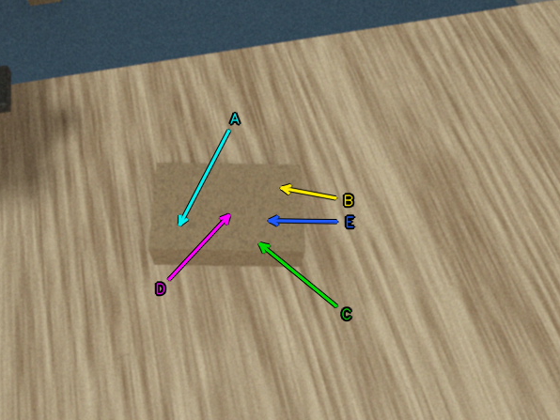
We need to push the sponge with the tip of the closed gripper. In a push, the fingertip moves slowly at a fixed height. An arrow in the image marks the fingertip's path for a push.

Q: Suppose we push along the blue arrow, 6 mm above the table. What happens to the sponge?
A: It slides along with almost no turn.
